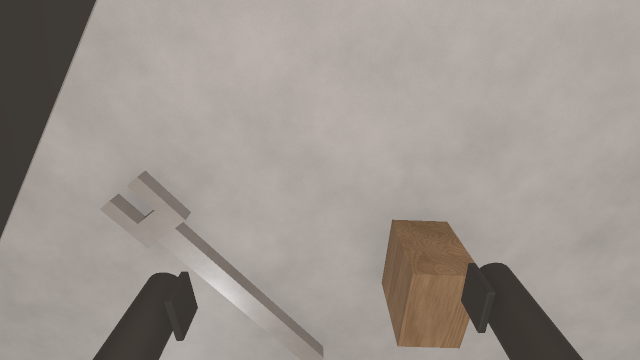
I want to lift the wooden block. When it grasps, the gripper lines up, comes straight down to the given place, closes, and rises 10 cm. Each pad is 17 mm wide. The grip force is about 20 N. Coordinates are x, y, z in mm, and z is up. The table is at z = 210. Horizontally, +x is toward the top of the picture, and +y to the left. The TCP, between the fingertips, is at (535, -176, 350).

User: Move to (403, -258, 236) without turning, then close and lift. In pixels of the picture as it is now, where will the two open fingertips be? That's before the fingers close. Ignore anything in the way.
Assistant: (363, 307) and (473, 304)

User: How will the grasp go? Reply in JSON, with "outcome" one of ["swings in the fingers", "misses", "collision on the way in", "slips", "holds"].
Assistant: {"outcome": "holds"}
